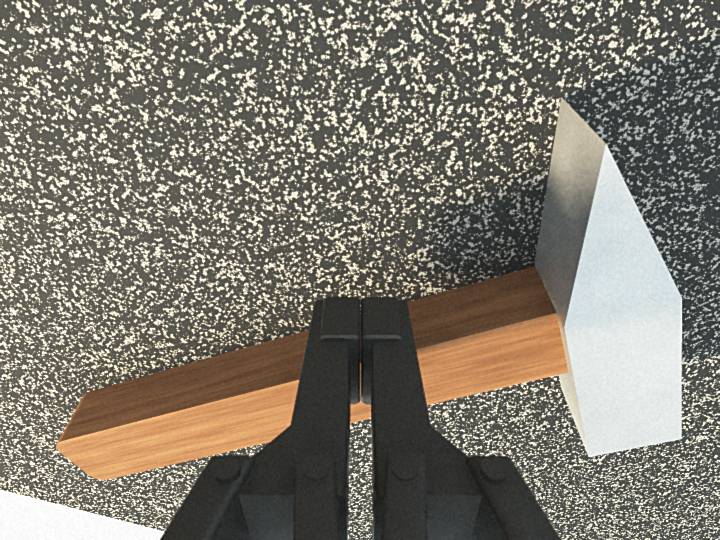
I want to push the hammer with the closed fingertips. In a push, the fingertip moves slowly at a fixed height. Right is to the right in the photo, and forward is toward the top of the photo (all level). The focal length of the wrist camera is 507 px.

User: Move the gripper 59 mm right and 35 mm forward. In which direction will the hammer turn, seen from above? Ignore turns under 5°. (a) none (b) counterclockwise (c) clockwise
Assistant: c
